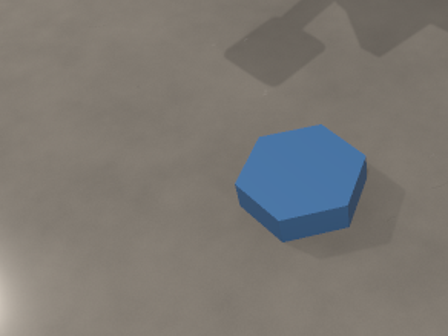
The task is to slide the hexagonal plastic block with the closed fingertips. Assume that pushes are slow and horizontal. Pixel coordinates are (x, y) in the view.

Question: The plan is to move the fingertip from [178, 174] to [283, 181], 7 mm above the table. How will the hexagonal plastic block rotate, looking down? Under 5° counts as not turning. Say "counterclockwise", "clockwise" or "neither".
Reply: neither
